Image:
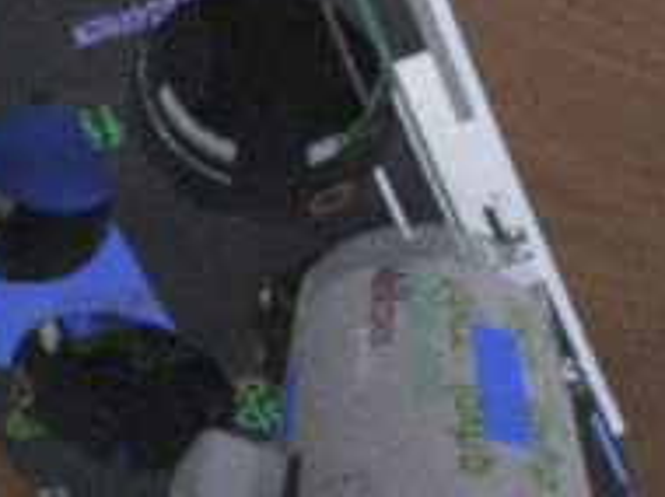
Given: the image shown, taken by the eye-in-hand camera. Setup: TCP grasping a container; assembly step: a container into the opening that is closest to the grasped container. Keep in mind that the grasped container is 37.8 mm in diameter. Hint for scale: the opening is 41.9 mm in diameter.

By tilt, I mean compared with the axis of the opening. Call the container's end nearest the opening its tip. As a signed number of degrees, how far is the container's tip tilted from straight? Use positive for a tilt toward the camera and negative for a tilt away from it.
+7°
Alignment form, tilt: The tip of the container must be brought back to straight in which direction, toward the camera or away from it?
The tip must be brought back 7° away from the camera.
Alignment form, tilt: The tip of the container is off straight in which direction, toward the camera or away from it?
The tip is off straight by 7° toward the camera.
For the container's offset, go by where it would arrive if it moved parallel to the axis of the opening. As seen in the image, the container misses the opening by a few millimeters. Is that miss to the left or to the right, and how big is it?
To the right, 8.6 mm
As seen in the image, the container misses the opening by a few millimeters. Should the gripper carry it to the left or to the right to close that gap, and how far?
To the left, 8.6 mm
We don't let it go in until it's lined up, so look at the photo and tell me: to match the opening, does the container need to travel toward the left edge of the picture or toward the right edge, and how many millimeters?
Toward the left edge, 8.6 mm
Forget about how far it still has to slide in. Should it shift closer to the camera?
No
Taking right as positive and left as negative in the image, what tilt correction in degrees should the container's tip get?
-7°
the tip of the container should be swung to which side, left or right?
left
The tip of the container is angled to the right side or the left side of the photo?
It is angled to the right side.
